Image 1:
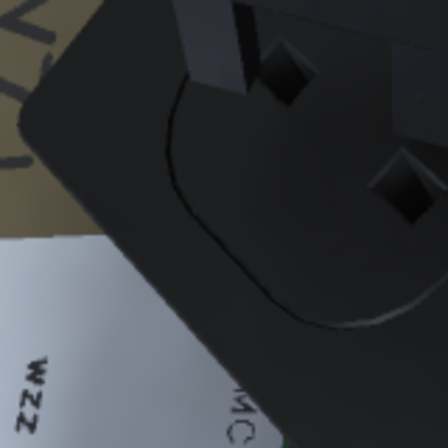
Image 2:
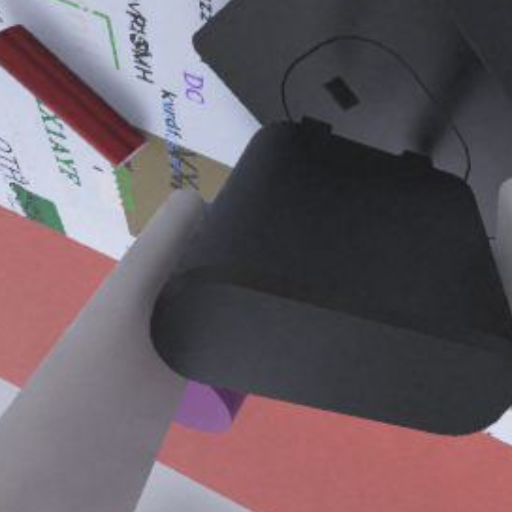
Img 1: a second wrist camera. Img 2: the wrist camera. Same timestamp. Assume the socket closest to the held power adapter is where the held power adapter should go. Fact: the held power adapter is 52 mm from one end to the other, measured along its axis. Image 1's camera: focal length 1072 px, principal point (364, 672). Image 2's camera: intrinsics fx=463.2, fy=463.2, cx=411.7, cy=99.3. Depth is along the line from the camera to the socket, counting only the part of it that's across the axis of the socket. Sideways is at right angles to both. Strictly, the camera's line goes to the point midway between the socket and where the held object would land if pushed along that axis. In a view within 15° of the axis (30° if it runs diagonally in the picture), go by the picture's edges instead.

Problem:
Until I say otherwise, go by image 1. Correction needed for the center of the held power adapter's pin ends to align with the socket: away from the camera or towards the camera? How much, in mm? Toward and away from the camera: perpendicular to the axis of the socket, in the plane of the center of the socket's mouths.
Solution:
0.1 mm away

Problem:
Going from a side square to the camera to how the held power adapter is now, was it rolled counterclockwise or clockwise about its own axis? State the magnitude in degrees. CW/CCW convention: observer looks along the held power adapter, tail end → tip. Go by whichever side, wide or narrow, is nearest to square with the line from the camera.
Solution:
25° clockwise

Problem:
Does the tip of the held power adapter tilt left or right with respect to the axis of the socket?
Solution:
Left

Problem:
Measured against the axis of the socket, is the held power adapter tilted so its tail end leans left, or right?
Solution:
Right

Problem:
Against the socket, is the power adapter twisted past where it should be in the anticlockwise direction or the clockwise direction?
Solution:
anticlockwise

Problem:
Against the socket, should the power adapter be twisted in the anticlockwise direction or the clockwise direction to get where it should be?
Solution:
clockwise

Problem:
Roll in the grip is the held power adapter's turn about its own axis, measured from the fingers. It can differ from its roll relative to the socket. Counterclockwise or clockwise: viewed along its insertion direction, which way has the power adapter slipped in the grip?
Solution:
It has slipped clockwise in the grip.

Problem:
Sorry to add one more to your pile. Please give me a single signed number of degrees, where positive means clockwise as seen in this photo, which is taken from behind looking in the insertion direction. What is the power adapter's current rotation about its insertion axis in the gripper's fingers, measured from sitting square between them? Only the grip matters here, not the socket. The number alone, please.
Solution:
23
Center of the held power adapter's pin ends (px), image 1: (326, 103)
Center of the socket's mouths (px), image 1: (342, 127)
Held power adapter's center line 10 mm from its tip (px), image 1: (319, 14)
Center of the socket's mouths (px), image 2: (373, 132)
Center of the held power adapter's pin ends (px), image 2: (366, 144)
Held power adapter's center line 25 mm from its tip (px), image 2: (360, 216)
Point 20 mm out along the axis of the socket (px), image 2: (331, 195)
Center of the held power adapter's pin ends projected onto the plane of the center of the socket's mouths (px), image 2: (373, 132)
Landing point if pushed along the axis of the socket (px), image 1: (343, 127)
